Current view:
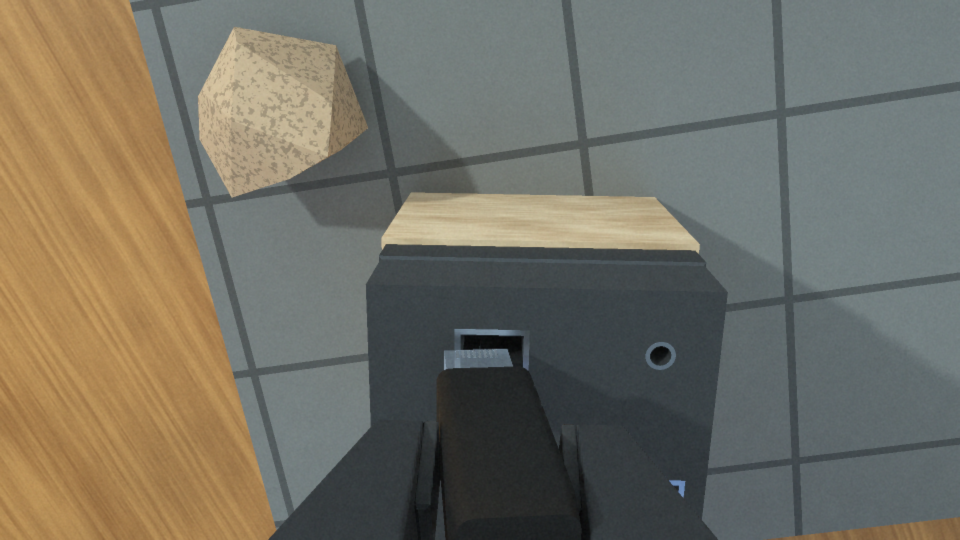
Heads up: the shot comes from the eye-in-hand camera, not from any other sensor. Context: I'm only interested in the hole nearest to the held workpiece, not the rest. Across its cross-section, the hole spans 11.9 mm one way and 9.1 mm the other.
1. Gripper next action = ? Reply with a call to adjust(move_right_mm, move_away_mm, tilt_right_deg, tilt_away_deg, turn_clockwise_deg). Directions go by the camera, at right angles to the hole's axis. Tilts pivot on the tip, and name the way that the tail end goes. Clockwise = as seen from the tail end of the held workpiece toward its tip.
adjust(2.8, -1.3, -7, 1, 0)

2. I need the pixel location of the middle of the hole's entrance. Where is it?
(491, 352)

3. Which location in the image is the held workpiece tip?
(475, 365)

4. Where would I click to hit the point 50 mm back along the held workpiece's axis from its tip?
(511, 531)

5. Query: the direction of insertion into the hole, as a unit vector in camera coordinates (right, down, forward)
[0.02, -0.30, 0.95]

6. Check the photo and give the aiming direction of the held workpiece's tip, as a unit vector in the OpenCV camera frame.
[-0.10, -0.29, 0.95]

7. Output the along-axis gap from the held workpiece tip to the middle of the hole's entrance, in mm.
4.1 mm

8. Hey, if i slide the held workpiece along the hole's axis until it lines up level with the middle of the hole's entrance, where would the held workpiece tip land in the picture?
(476, 357)

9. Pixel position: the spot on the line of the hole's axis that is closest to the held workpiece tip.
(491, 360)
